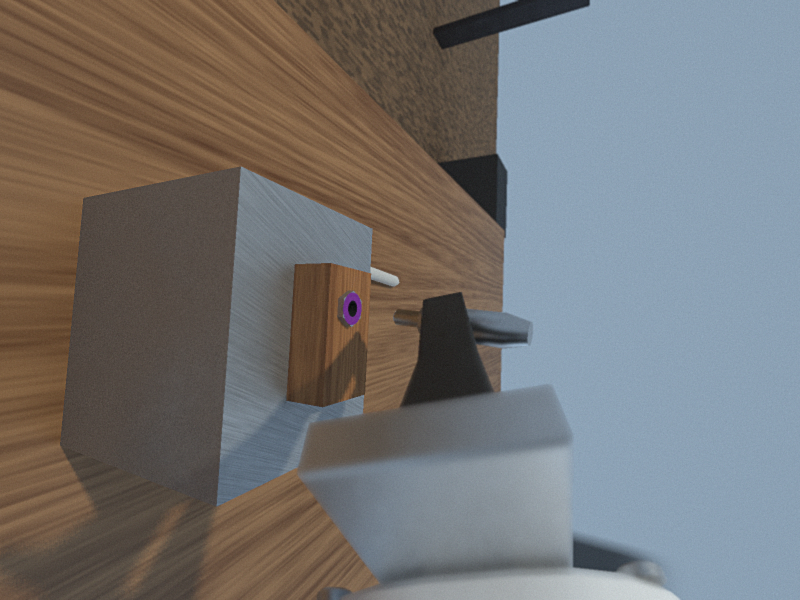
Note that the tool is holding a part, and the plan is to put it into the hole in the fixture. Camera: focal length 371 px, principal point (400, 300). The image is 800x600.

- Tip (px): (396, 316)
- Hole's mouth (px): (352, 308)
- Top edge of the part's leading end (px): (396, 310)
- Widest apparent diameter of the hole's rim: 17 px
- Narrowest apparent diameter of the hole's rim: 9 px
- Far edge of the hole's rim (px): (357, 308)
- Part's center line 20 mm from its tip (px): (450, 323)
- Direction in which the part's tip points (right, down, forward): [-0.86, -0.09, 0.51]
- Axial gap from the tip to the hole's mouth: 16.1 mm
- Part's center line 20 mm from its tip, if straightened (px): (452, 319)
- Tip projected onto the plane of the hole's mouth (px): (356, 314)
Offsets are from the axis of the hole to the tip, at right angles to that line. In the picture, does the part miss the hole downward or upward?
It misses downward in the picture.
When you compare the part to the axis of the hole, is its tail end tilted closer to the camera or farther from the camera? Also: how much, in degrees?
4° closer
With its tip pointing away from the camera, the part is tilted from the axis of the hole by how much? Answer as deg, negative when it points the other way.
4
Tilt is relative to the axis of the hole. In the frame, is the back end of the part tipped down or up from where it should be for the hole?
down
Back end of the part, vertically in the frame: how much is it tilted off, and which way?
4°, down
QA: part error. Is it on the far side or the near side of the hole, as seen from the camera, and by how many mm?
Far side, 2.4 mm
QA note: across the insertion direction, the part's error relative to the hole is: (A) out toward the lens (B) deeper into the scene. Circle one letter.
B
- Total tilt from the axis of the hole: 6°
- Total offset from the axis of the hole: 3.2 mm
